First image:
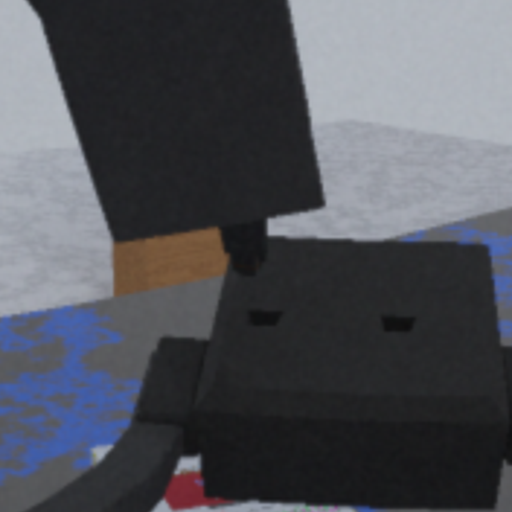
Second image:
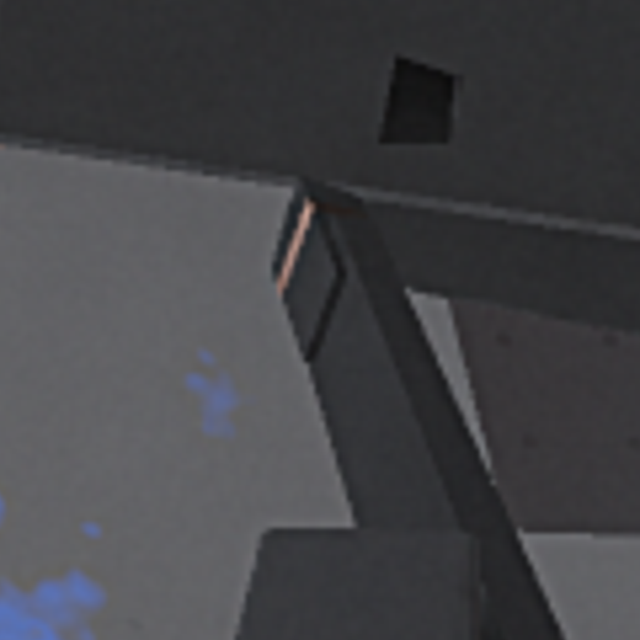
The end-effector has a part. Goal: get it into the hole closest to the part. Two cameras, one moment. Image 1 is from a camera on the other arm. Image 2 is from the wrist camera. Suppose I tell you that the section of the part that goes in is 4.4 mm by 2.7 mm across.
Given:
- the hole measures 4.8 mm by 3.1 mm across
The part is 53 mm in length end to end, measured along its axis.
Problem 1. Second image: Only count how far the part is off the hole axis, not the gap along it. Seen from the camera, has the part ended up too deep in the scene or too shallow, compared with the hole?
Too deep
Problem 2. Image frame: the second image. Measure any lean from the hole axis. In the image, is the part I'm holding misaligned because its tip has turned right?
No
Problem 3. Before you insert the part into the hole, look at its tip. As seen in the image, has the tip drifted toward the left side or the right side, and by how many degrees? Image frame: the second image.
The left side, 19 degrees
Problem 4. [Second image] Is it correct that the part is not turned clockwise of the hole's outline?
No
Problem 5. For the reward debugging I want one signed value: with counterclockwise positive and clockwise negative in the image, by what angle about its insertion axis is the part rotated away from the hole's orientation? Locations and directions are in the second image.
-8°
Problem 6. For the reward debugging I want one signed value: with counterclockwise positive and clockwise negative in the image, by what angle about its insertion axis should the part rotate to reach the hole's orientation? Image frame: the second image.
8°
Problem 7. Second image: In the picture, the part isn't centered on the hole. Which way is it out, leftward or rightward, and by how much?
Leftward, 4.4 mm
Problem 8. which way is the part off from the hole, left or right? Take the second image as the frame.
left
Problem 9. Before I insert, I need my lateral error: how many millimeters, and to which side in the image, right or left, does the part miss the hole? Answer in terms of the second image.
4.4 mm, left
